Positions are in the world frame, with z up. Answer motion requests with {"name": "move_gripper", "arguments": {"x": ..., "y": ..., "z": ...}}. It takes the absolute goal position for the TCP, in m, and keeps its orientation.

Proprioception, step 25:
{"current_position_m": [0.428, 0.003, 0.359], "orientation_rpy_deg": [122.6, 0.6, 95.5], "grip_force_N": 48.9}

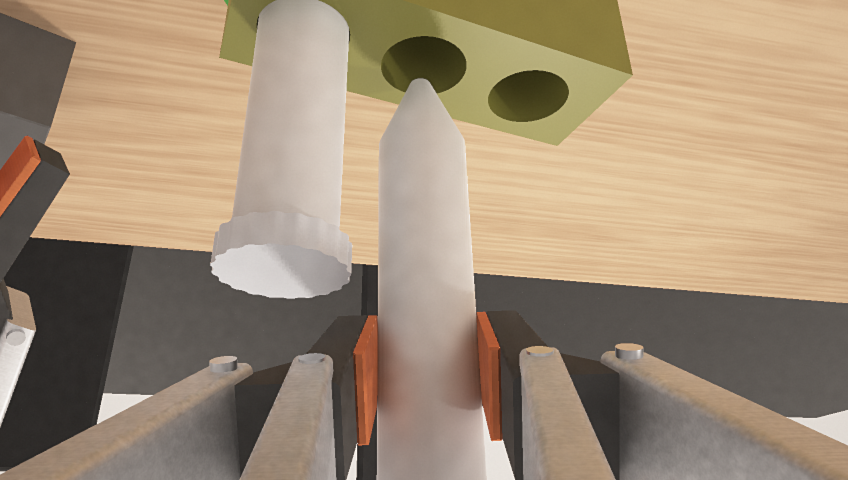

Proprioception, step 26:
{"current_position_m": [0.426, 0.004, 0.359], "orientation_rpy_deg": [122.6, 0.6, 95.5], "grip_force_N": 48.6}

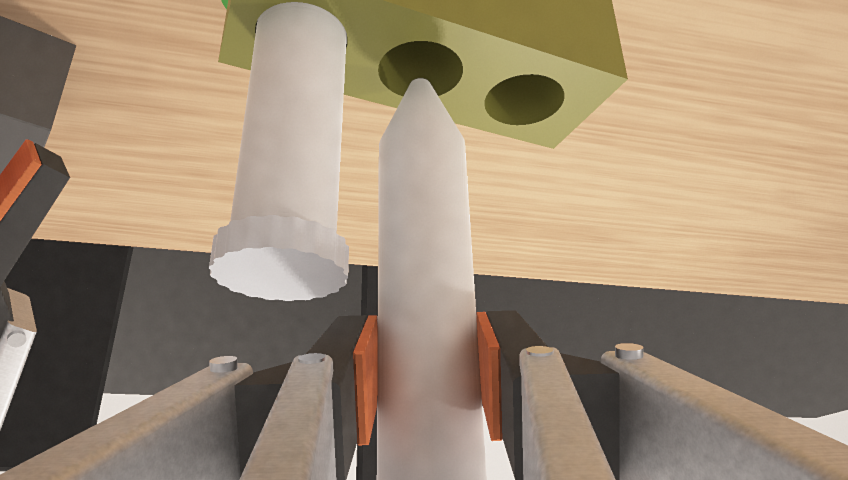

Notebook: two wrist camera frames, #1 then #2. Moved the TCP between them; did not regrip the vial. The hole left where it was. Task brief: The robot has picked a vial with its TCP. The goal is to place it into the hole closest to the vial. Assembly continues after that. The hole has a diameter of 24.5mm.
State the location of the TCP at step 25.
[0.428, 0.003, 0.359]

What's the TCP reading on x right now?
0.426 m

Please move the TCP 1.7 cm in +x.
{"name": "move_gripper", "arguments": {"x": 0.443, "y": 0.004, "z": 0.359}}
